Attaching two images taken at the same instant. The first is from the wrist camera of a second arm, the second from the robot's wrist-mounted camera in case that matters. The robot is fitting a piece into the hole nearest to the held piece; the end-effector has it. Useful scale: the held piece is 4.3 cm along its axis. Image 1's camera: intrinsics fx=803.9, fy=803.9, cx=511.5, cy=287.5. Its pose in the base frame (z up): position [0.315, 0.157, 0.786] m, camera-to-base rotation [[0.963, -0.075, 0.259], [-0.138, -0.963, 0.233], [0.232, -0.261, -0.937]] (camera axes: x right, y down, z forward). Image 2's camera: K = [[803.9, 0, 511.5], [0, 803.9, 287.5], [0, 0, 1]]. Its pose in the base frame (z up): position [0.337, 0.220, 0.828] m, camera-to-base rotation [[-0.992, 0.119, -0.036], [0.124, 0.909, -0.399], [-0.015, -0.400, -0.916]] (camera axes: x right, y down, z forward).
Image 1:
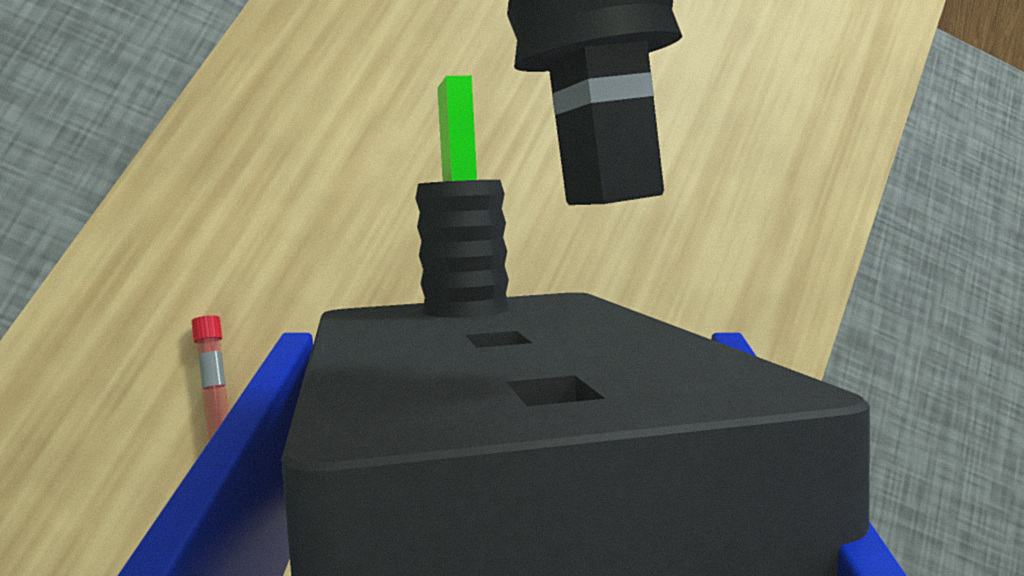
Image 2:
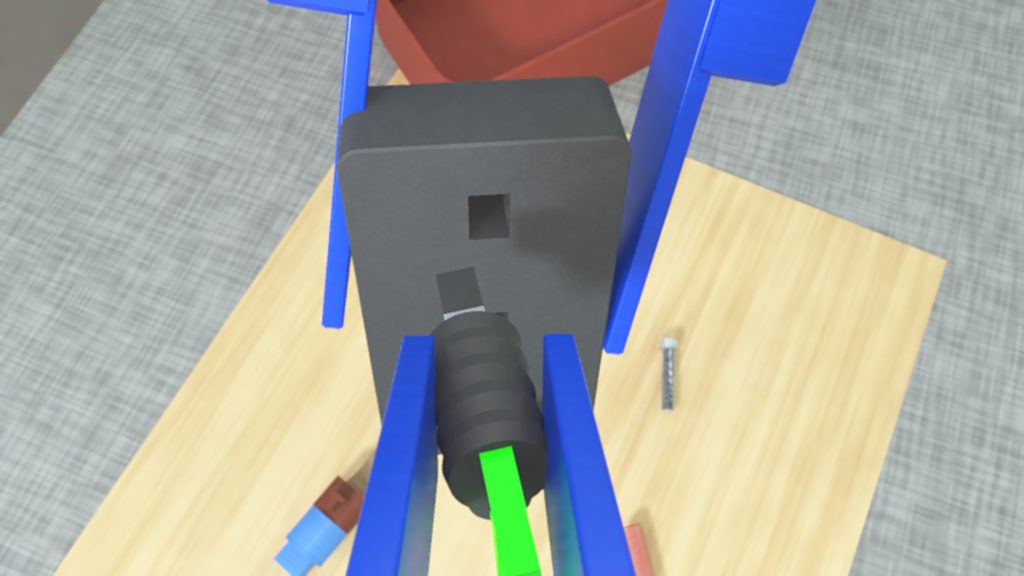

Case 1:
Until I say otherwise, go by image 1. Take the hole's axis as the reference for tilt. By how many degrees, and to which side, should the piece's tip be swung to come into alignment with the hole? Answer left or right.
5 degrees, left
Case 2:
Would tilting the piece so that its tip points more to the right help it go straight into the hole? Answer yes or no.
no
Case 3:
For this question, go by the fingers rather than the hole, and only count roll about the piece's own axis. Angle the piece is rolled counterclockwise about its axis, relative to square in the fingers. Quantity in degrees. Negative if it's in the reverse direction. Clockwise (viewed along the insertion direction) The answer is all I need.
+6
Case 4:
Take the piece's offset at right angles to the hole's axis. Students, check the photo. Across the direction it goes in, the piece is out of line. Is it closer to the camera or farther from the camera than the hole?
Farther
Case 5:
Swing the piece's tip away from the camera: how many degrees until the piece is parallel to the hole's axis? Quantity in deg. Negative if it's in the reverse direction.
-2
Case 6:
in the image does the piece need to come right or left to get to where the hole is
left
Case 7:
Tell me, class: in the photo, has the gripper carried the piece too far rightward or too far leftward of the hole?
It has carried it too far rightward.
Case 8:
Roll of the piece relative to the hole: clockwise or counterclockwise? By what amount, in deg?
6° counterclockwise
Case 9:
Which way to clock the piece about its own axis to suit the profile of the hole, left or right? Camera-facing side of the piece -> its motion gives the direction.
Left
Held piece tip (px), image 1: (613, 200)
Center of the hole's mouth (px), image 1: (552, 389)
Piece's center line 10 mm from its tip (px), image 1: (597, 70)
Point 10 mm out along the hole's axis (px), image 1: (547, 264)
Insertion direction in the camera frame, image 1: [0.05, 0.99, 0.11]
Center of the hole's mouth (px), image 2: (489, 217)
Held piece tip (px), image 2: (458, 289)
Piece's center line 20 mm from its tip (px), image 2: (485, 410)
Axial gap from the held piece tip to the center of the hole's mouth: 14.7 mm
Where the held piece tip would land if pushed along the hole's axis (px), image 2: (452, 217)
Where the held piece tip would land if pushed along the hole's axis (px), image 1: (619, 384)
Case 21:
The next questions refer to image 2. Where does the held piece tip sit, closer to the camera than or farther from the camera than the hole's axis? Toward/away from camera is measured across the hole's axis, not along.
Closer
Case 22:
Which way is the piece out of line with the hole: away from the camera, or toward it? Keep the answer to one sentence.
It is out of line toward the camera.
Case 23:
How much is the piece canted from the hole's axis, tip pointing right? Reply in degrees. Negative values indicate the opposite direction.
-5
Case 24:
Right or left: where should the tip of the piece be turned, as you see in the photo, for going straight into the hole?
right
